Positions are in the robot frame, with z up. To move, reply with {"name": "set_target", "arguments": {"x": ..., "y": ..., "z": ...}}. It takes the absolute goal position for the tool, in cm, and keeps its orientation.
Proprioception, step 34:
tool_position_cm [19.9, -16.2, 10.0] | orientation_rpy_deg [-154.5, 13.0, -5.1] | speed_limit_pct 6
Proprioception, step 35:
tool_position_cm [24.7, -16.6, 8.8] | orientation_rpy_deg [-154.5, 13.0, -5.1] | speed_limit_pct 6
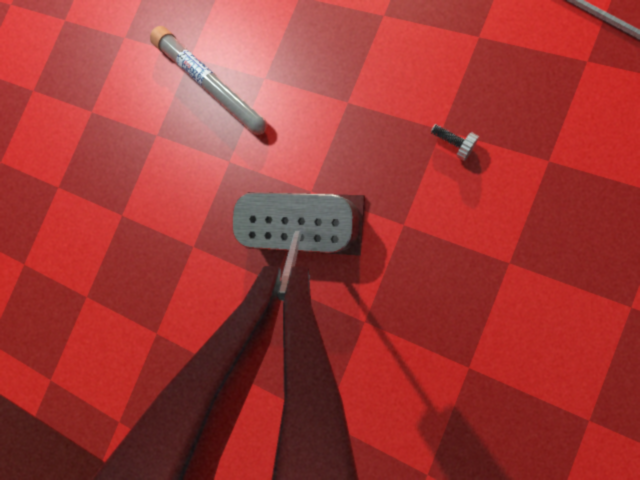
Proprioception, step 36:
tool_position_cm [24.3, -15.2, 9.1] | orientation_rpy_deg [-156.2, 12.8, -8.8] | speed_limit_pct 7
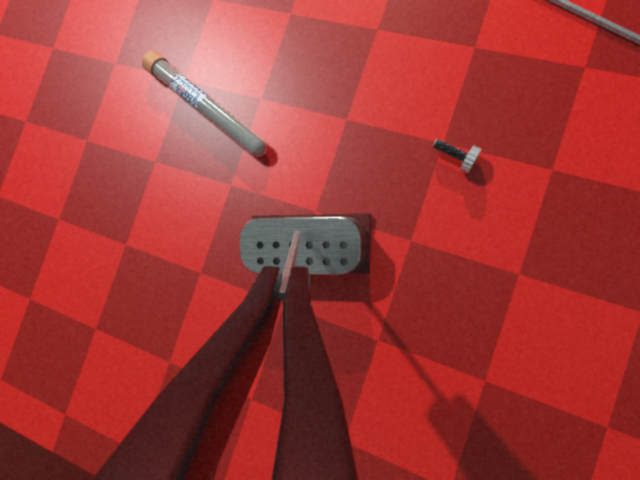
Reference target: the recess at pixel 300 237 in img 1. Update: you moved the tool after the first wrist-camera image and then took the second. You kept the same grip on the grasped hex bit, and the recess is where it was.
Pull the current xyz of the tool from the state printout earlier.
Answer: [24.3, -15.2, 9.1]

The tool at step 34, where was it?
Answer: [19.9, -16.2, 10.0]
